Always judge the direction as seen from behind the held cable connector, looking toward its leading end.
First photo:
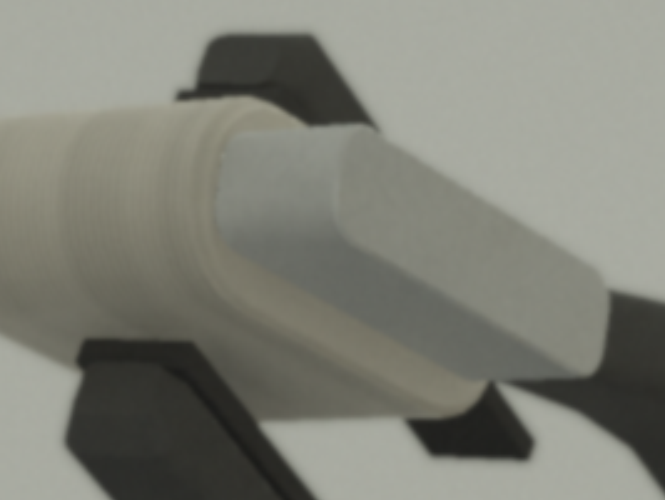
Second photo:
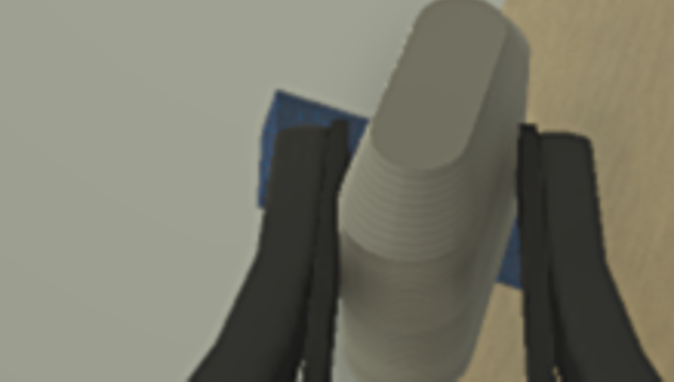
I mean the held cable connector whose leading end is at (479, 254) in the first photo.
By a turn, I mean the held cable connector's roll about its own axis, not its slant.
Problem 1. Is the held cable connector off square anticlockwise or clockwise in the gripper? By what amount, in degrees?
Clockwise, 15°

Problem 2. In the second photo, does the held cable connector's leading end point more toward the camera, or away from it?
Away
